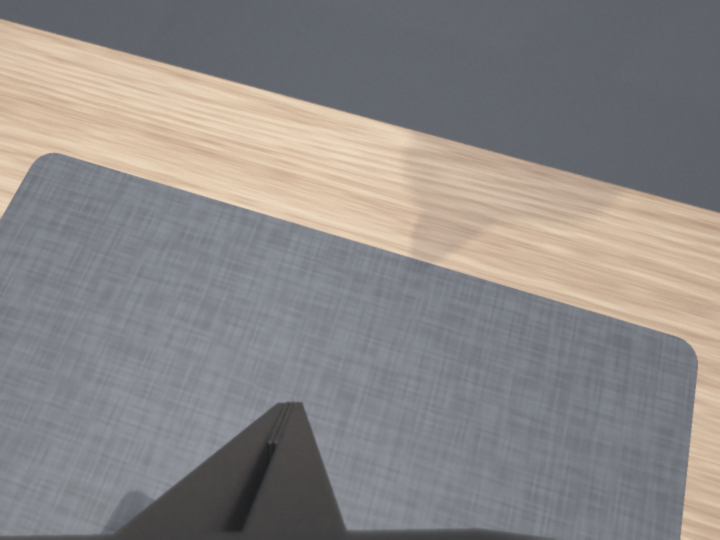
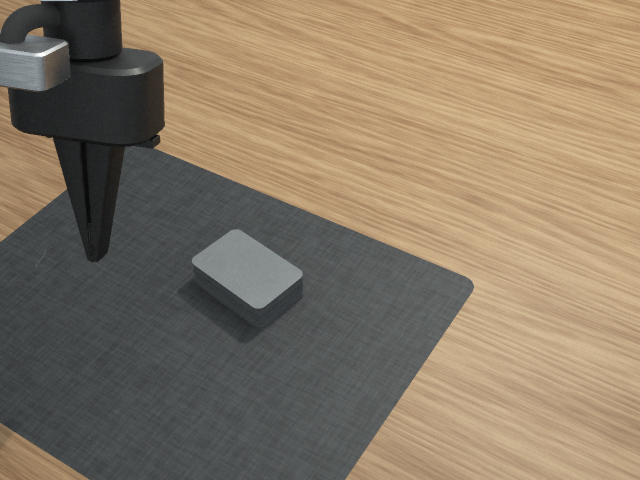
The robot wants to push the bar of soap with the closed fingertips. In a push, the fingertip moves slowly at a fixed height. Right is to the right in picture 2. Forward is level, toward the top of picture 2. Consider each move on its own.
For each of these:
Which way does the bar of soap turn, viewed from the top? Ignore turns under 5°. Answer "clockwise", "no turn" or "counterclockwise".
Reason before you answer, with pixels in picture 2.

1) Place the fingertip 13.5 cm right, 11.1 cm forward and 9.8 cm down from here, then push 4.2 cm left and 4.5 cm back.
Center of mass: [247, 277]
Path: [295, 242] to [244, 280]
The line of the push goes through the center of mass.
That leaves almost no lever to turn it.
Answer: no turn

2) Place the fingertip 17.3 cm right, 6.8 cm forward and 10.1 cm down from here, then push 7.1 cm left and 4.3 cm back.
Center of mass: [247, 277]
Path: [338, 280] to [252, 320]
Looking along the push, its line passes 4.0 cm left of the center of mass.
Pushing on the left turns it clockwise.
Answer: clockwise

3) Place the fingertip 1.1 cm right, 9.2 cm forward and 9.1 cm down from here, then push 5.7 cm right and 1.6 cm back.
Center of mass: [247, 277]
Path: [151, 255] to [215, 267]
The line of the push goes through the center of mass.
That leaves almost no lever to turn it.
Answer: no turn

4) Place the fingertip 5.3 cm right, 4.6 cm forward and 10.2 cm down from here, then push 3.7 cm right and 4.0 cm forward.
Center of mass: [247, 277]
Path: [195, 302] to [242, 267]
Looking along the push, its line passes 1.6 cm left of the center of mass.
Pushing on the left turns it clockwise.
Answer: clockwise

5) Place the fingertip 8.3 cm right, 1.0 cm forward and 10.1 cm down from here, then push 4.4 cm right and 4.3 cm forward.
Center of mass: [247, 277]
Path: [228, 333] to [283, 292]
Looking along the push, its line passes 3.2 cm right of the center of mass.
Pushing on the right turns it counterclockwise.
Answer: counterclockwise
